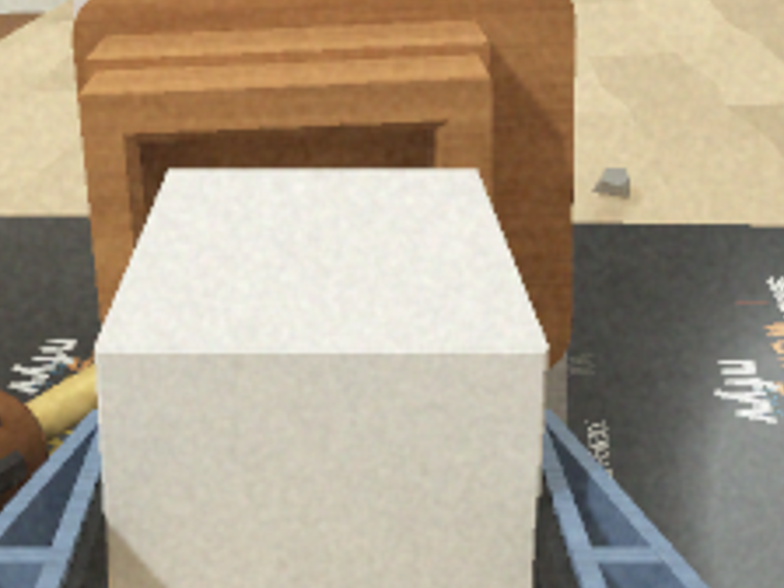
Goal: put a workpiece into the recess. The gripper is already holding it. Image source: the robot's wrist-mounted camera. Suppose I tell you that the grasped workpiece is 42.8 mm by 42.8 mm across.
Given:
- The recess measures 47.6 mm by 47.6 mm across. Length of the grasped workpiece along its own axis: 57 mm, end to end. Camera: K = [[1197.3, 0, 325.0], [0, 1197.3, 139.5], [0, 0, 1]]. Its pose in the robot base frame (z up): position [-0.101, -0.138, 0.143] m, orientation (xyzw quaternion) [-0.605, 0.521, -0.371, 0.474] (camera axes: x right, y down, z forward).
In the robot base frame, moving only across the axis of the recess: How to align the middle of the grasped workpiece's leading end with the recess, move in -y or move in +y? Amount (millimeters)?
4.8 mm +y
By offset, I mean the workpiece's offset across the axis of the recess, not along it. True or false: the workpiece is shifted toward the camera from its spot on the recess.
True
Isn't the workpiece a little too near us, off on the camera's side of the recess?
Yes
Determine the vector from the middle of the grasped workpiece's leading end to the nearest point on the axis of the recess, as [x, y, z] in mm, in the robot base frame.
[-0.9, 4.8, -4.5]
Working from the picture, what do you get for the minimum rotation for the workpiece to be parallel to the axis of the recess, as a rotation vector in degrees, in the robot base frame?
[0, 0, 0]
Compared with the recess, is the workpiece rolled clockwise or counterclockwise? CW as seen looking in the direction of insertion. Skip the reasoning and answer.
Clockwise
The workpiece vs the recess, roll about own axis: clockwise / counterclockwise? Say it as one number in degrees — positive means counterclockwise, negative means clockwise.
-2.5
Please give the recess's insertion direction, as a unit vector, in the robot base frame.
[0.98, 0.18, 0.00]
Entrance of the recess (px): x=294, y=279
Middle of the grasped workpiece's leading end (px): x=322, y=309
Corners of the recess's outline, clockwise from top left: x=136, y=145, x=436, y=133, x=442, y=403, x=161, y=415
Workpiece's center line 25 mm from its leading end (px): x=322, y=392
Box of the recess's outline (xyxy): [136, 133, 442, 415]
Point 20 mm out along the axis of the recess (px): x=290, y=331
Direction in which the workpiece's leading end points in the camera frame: [0.00, -0.28, 0.96]
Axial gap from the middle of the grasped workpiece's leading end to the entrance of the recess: 22.5 mm
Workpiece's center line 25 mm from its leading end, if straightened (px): x=322, y=392
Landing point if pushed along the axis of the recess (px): x=322, y=252
